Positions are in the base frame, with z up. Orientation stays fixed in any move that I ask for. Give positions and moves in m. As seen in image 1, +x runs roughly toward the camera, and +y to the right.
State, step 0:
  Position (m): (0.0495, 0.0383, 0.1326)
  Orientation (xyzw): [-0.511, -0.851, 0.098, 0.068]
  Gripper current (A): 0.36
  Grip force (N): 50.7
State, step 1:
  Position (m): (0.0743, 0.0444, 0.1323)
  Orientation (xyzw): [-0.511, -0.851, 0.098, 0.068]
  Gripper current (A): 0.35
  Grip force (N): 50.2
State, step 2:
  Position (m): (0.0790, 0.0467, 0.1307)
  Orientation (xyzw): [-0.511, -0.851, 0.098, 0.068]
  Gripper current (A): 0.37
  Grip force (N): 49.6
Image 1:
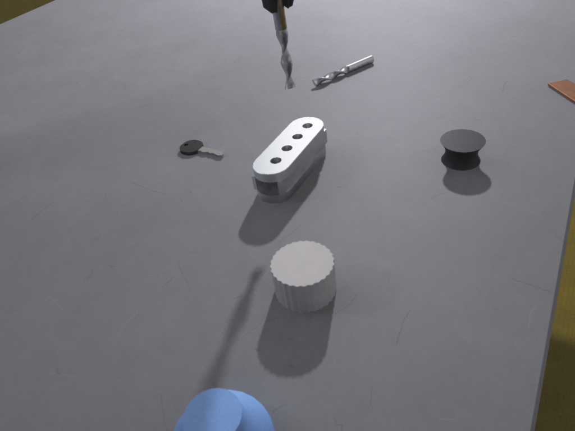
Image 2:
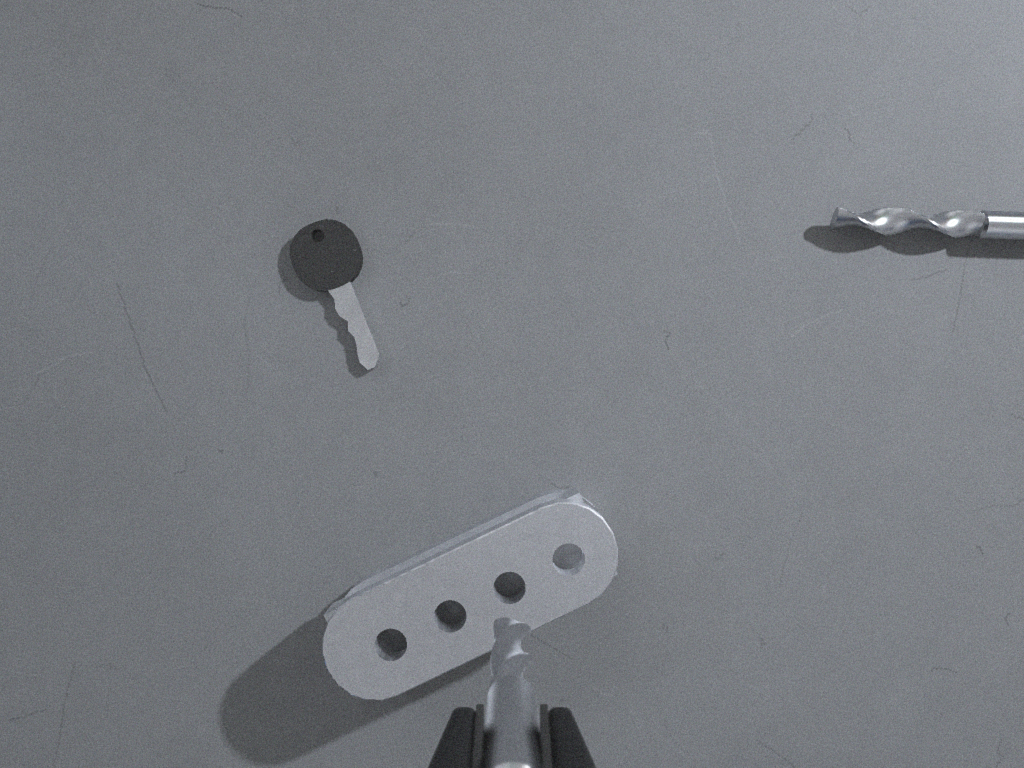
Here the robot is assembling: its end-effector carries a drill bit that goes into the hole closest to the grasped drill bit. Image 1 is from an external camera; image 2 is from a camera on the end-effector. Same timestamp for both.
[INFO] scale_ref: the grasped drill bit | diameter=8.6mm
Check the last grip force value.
49.6 N

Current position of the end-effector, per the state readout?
(0.0790, 0.0467, 0.1307)

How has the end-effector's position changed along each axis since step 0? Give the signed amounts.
(0.0295, 0.0084, -0.0019)
